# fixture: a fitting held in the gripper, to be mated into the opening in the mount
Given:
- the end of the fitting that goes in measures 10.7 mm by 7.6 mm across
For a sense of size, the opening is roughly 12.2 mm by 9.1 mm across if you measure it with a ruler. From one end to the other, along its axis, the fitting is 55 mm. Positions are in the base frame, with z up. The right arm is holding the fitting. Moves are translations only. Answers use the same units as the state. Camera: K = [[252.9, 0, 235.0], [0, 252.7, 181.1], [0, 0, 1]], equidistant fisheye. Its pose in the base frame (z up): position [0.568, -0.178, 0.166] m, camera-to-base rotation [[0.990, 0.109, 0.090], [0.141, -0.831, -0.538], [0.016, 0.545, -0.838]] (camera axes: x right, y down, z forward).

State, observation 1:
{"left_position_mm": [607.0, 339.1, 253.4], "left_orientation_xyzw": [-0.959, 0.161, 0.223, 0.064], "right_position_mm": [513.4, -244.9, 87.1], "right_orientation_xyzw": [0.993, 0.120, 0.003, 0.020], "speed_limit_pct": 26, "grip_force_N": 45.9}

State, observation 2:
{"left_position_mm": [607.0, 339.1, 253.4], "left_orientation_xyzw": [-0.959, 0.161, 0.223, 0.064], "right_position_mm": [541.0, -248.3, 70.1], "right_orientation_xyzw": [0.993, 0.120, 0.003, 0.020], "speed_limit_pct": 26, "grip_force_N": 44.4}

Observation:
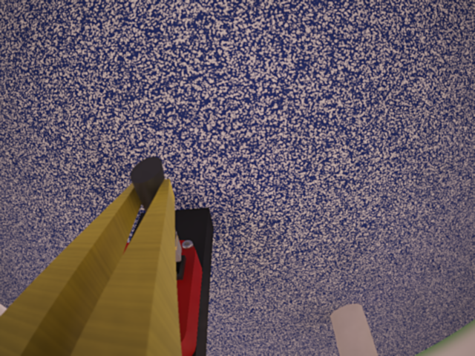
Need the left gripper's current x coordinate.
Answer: 607.0
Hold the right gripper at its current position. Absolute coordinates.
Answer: [541.0, -248.3, 70.1]
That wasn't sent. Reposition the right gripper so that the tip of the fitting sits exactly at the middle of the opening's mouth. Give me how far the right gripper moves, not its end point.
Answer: [-0.6, -3.4, 5.1]
